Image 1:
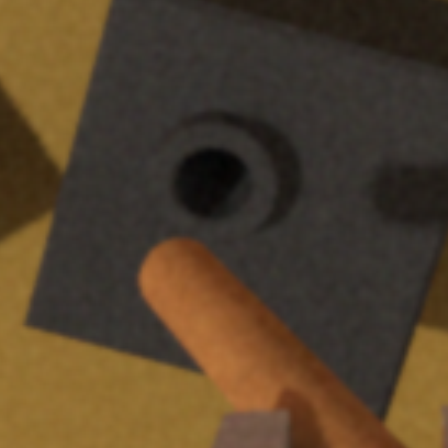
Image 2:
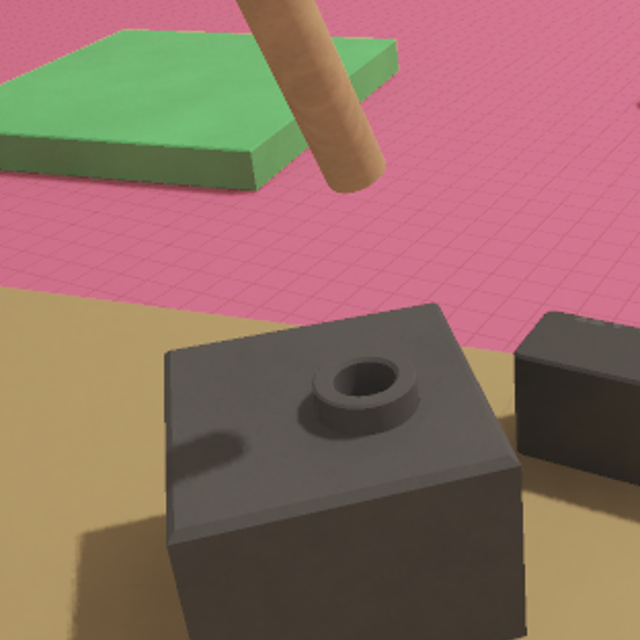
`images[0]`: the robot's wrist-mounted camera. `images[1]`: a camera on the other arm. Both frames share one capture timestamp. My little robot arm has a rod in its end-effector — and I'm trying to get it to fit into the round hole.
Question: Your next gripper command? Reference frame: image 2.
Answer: Tilt the rod's rear end 15.6 degrees to the right and 13.8 degrees away from the viewer, pivoting on its tip. Shift the rod 2 mm to the left and 2 mm away from the viewer. Then slide it straight in.
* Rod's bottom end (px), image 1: [178, 276]
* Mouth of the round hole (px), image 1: [213, 185]
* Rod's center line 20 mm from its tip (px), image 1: [231, 334]
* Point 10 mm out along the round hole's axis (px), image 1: [207, 215]
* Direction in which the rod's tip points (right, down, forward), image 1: [-0.32, -0.18, 0.93]
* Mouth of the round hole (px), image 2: [364, 375]
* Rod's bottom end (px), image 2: [356, 172]
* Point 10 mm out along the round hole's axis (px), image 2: [357, 319]
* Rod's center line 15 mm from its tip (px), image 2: [314, 83]
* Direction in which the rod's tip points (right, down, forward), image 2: [0.27, 0.70, 0.66]
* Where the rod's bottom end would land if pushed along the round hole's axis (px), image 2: [379, 381]
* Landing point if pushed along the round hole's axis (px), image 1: [203, 165]
